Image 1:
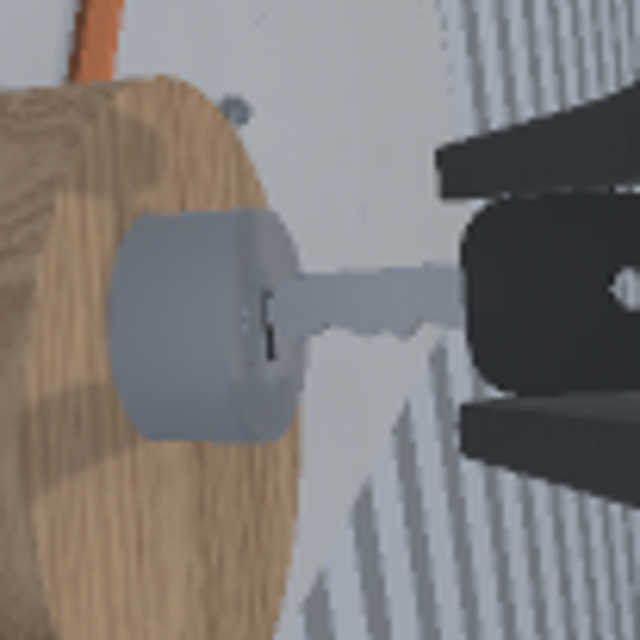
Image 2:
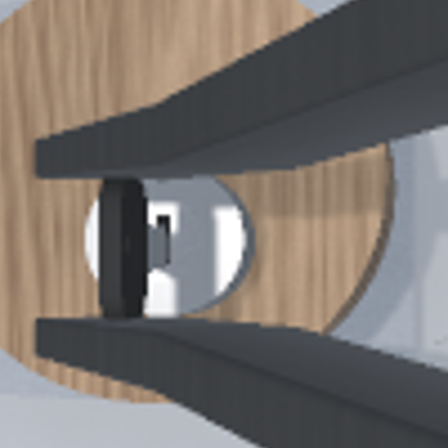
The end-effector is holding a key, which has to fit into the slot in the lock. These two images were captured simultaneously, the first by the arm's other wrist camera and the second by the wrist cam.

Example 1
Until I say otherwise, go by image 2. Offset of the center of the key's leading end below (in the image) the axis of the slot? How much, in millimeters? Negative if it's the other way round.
1.4
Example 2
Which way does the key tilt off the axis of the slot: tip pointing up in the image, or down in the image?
Up
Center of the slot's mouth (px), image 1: [269, 325]
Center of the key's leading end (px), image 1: [270, 311]
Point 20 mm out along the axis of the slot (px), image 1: [453, 319]
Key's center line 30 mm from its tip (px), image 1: [552, 294]
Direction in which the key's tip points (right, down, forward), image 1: [-0.86, 0.06, 0.50]
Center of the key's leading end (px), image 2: [161, 248]
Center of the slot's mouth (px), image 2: [161, 239]
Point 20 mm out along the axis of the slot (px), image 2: [135, 234]
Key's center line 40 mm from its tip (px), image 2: [111, 248]
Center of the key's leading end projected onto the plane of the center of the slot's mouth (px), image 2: [161, 248]
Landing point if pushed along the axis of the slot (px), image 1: [268, 311]
